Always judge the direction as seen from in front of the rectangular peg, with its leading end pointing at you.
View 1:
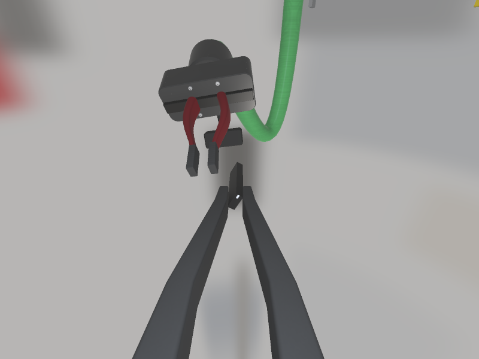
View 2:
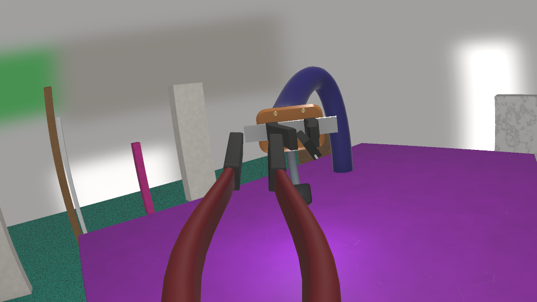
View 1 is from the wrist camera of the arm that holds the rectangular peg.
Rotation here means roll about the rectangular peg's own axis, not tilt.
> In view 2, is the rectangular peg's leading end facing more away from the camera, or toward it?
Toward

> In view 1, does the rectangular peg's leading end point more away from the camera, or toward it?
Away

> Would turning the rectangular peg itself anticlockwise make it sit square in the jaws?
No
